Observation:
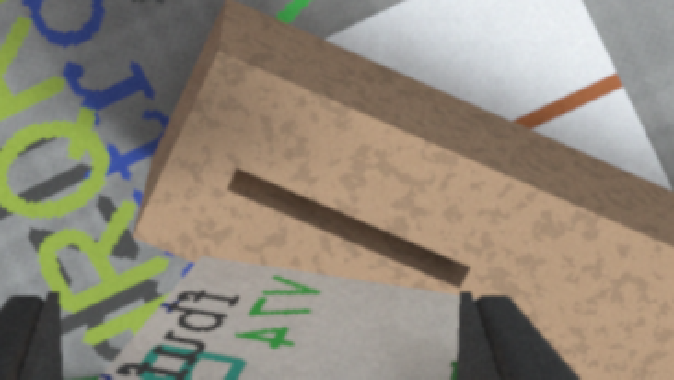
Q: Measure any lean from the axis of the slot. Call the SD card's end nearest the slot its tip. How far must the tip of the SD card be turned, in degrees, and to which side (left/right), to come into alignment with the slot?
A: 15 degrees, left

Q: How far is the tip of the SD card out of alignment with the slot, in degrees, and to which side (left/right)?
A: 15 degrees, right

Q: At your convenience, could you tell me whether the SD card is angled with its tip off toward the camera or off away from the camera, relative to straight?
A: Away

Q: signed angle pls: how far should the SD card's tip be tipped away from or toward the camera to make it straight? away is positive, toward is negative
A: -9°

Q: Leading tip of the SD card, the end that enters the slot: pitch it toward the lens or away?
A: Toward the lens

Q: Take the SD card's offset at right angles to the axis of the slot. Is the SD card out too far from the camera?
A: No

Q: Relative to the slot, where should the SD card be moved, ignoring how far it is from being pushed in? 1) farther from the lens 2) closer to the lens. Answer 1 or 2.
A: 1

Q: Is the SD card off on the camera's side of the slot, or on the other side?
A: the camera's side

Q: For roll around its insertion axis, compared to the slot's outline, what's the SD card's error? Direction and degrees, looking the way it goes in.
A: Counterclockwise 24°

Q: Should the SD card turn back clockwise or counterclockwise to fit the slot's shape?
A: clockwise

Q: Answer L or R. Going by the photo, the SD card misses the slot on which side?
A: L

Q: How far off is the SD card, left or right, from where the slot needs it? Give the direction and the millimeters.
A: 1.8 mm left

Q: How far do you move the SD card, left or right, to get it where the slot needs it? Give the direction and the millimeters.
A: 1.8 mm right
